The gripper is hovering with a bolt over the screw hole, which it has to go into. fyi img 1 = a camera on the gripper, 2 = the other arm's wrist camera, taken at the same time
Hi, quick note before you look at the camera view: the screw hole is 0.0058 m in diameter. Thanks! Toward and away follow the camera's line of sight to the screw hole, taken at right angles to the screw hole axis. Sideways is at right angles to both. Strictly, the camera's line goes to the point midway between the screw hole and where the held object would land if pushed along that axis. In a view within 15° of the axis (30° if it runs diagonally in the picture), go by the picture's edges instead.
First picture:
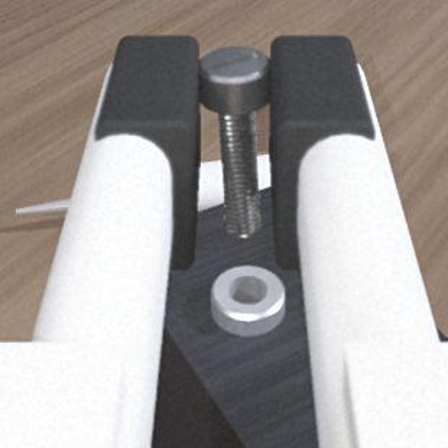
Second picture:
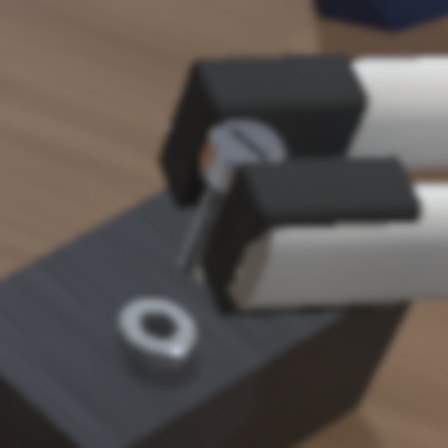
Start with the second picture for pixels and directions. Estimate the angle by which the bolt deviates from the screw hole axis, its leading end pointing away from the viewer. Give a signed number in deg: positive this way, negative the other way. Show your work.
Leading end at (193, 270)
20 mm back along its center line: (235, 172)
If it were straight, that would be at (233, 167)
The difference has a component of 4.2 px toward the viewer
At about 5.03 px/mm, that's 4.2 / 5.03 = 0.8 mm
Its rear end leans asin(0.8 / 20) = 2° that way, so its leading end points away from the viewer
So: 2
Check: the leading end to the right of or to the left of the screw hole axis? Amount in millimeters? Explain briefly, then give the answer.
Leading end at (193, 270), screw hole at (158, 325)
Gap along the axis ≈ 12.2 mm
Pushed straight in, it lands at (170, 328)
Its miss has a component of 12.4 px to the right
Scale that way ≈ 7.24 px/mm
Offset = 12.4 / 7.24 = 1.7 mm
So: right, 1.7 mm
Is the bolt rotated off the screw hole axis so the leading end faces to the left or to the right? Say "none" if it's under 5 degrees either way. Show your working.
Leading end at (193, 270)
20 mm back along its center line: (235, 172)
If it were straight, that would be at (233, 167)
The difference has a component of 3.8 px to the right
At about 7.86 px/mm, that's 3.8 / 7.86 = 0.5 mm
Its rear end leans asin(0.5 / 20) = 1° that way, so its leading end points to the left
So: none
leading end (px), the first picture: (243, 227)
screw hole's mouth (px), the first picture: (247, 289)
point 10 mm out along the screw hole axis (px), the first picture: (248, 232)
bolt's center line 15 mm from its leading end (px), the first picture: (238, 133)
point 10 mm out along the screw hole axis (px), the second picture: (176, 277)
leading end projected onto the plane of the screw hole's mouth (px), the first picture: (242, 297)
